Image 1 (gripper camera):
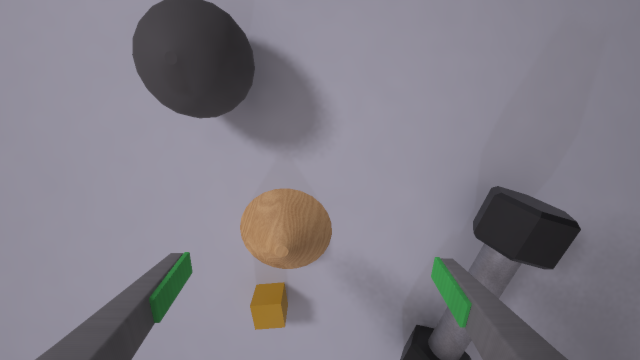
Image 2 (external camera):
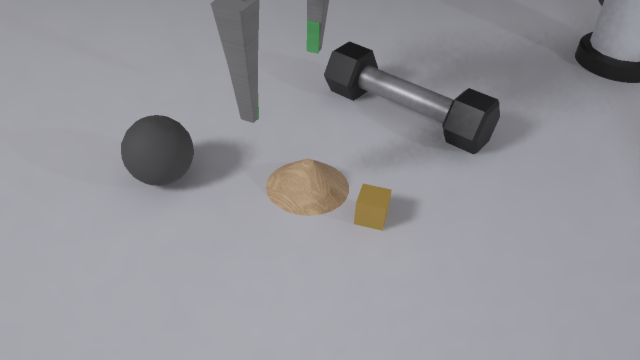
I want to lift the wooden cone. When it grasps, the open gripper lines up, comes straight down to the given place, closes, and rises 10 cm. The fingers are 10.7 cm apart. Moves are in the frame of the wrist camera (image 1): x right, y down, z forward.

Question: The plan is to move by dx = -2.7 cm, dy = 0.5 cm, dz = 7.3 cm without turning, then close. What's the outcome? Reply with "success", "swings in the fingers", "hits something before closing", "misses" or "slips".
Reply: slips

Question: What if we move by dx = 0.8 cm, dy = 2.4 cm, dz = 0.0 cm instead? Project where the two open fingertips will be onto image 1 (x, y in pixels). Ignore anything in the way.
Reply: (210, 315) and (450, 319)

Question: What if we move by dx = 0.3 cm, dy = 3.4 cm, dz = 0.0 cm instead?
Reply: (198, 338) and (439, 342)
